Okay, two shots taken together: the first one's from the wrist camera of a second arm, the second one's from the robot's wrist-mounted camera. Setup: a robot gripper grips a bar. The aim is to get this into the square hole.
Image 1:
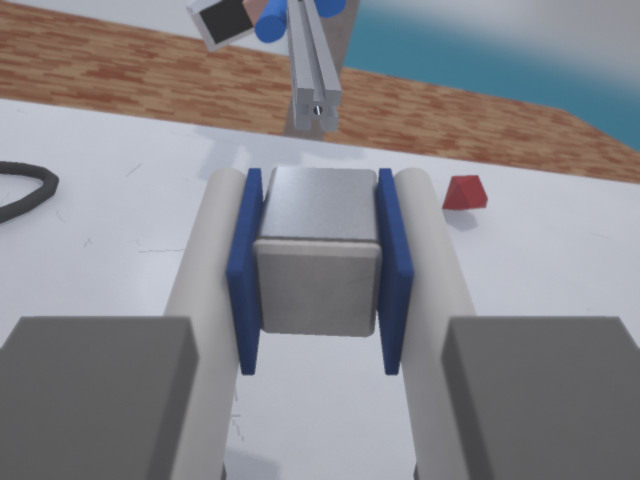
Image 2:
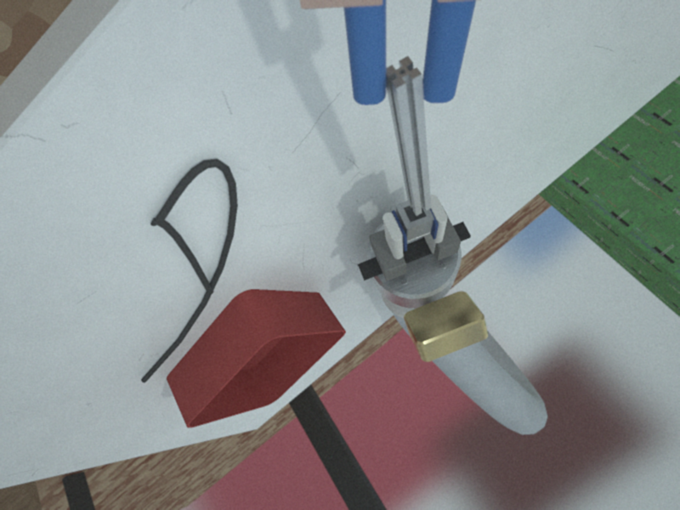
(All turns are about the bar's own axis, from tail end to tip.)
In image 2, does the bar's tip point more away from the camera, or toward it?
Away

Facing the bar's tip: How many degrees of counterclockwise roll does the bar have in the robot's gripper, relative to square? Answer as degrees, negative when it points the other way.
-28
